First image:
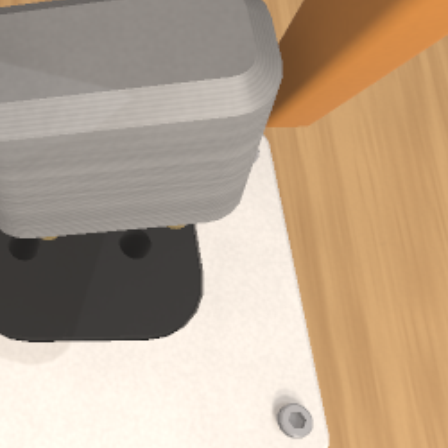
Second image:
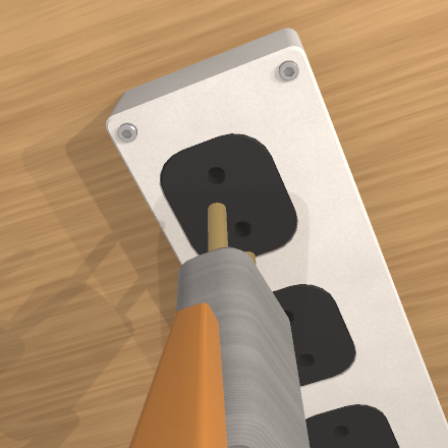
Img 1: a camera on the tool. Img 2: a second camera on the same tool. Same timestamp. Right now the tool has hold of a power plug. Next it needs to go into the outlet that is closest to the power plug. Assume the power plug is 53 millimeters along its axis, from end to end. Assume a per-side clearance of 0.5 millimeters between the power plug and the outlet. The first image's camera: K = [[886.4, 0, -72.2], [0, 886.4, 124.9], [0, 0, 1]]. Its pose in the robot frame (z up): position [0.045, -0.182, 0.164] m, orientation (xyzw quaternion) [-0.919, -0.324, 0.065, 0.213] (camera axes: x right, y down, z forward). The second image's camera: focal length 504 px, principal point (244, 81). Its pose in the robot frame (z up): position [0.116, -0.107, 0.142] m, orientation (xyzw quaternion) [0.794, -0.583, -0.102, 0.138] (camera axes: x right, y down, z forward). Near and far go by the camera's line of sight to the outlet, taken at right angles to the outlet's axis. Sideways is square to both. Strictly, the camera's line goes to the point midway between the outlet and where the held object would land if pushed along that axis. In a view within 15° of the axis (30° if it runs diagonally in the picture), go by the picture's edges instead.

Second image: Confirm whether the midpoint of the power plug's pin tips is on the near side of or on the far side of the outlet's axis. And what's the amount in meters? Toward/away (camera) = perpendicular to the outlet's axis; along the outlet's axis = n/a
0.0024 m to the near side

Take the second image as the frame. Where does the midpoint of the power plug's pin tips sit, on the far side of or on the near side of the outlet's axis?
near side

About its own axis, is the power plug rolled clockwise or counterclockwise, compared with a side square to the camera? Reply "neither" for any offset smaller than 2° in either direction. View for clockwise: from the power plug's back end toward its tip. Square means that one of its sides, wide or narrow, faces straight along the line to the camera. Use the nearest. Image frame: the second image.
counterclockwise

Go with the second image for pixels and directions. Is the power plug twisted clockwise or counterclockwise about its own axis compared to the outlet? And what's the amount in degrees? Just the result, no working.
1° counterclockwise

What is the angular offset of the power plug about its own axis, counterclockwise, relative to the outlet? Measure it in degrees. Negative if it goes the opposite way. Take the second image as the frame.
1

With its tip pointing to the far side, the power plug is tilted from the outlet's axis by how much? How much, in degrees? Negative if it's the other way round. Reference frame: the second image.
-11

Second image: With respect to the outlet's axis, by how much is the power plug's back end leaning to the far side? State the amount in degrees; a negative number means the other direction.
11

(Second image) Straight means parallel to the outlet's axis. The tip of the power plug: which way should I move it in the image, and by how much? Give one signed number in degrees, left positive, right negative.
-5°

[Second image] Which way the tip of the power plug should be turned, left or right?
It should be turned to the right.
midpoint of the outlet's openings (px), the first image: (79, 244)
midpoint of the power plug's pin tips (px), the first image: (110, 222)
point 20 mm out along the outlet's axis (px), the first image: (102, 202)
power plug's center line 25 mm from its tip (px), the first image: (109, 156)
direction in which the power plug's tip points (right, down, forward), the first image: [0.19, 0.43, 0.88]
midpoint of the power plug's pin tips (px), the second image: (232, 232)
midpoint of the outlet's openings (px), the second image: (229, 203)
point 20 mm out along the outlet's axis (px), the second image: (227, 249)
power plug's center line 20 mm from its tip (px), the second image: (236, 304)
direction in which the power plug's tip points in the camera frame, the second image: [-0.07, -0.51, 0.85]
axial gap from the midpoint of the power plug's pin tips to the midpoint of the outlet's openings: 0.0166 m
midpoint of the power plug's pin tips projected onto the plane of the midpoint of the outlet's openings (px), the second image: (233, 196)
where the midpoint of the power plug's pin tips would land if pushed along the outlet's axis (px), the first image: (90, 255)

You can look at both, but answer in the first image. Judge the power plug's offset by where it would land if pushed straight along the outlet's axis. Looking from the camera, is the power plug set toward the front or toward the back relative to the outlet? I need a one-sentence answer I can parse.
It is set toward the front.

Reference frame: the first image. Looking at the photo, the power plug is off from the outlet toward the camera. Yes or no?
Yes
